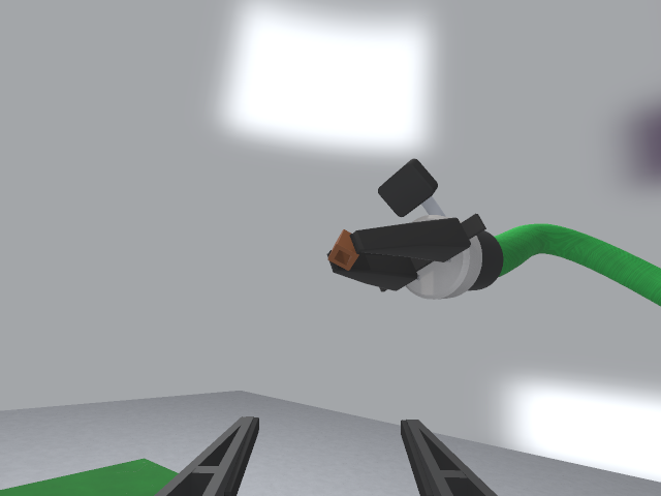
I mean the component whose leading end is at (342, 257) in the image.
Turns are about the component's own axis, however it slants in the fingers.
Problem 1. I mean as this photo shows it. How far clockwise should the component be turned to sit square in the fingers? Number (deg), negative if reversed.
+16.7
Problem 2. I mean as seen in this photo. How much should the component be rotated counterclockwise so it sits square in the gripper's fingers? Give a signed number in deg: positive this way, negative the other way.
-16.7
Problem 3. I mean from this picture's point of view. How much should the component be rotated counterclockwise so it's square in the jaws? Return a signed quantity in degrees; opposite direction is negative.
-16.7
